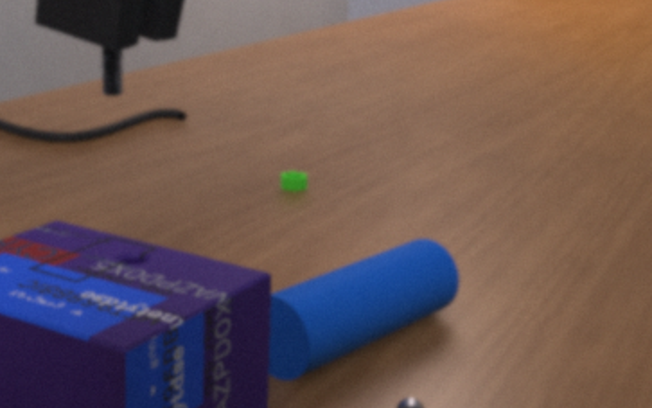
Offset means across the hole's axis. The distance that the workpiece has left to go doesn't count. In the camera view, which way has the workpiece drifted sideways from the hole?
To the left
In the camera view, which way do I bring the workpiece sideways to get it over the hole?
To the right
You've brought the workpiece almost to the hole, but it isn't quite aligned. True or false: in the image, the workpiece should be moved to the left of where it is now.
False
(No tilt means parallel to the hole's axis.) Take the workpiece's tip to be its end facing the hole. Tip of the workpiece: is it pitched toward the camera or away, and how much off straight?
Away, 11.0°
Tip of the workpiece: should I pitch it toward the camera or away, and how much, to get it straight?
Toward, 11.0°
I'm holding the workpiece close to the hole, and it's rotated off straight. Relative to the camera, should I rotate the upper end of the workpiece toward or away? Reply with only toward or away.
away
